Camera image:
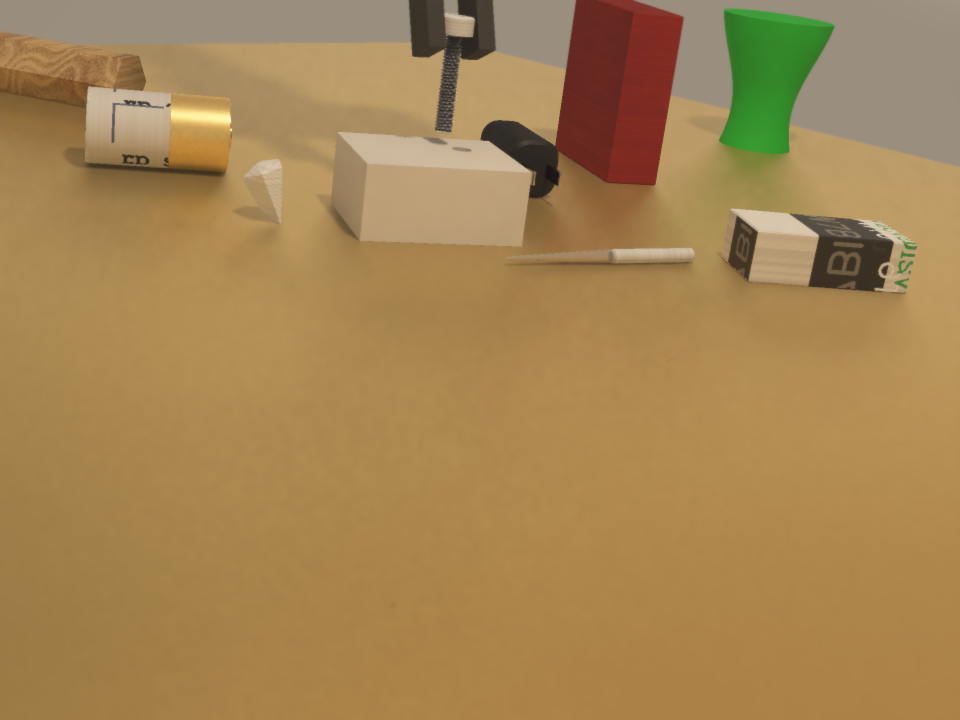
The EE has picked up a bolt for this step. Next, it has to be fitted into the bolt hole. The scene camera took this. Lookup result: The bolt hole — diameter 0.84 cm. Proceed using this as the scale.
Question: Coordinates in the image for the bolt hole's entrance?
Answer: x=461, y=149
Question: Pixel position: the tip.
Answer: x=443, y=131
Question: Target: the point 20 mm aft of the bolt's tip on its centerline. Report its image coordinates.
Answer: x=448, y=84
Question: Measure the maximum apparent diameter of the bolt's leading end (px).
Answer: 18 px
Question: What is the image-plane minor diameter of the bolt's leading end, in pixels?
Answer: 3 px
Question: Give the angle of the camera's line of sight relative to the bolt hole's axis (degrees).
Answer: 79 degrees
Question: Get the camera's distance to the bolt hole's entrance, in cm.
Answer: 57.9 cm
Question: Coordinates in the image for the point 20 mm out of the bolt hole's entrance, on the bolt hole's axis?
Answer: x=467, y=102
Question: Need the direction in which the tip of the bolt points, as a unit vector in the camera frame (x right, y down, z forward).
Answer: [-0.13, 0.95, 0.30]
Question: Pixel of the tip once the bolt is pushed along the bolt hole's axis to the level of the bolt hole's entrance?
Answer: x=441, y=144
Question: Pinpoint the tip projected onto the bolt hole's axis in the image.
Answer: x=463, y=137
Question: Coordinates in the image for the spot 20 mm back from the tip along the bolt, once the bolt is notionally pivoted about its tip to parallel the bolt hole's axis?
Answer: x=448, y=84
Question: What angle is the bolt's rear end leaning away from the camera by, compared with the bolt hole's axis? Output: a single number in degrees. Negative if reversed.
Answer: 3
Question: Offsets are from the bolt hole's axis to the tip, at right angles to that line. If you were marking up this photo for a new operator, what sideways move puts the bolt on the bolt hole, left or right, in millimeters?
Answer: Right, 9 mm
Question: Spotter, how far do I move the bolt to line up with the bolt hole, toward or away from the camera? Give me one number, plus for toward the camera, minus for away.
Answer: +6 mm
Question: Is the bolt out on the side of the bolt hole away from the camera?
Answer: Yes
